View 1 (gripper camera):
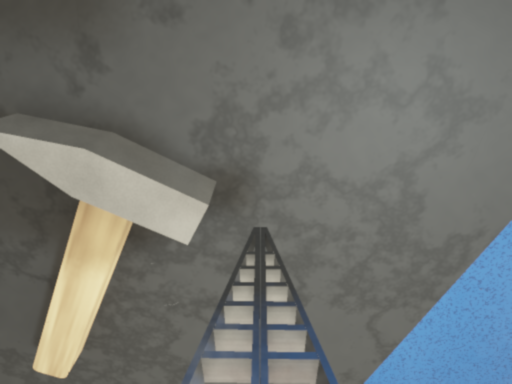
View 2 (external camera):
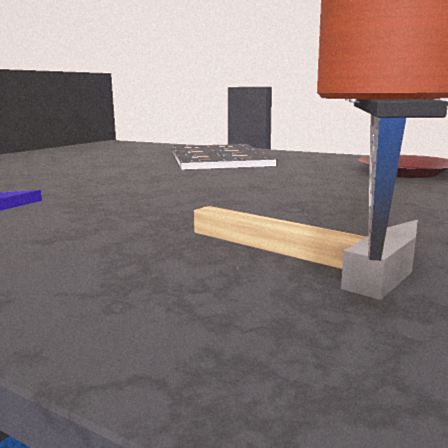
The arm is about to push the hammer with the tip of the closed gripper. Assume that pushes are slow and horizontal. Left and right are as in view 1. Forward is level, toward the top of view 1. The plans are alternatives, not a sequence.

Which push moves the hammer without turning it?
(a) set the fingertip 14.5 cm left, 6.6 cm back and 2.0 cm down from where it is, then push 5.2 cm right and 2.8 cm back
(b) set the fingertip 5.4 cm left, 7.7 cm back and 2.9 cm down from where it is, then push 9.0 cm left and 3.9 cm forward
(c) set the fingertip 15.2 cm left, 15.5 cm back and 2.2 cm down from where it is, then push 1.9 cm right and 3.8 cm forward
(c)

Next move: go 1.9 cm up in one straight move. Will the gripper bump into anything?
No.

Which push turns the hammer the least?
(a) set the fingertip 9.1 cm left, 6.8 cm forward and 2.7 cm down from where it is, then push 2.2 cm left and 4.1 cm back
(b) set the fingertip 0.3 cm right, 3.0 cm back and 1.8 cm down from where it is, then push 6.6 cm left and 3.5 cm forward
(b)

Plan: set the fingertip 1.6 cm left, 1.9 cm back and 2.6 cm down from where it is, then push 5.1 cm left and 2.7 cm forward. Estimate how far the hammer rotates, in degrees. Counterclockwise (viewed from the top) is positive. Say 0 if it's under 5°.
0

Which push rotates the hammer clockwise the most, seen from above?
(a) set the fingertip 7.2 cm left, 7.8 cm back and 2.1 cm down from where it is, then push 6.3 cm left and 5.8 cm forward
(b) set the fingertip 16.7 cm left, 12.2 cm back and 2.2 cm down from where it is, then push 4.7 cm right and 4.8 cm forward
(a)

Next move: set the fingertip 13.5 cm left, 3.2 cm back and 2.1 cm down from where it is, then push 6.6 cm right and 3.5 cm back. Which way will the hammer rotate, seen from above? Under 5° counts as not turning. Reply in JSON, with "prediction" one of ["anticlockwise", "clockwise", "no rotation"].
{"prediction": "anticlockwise"}
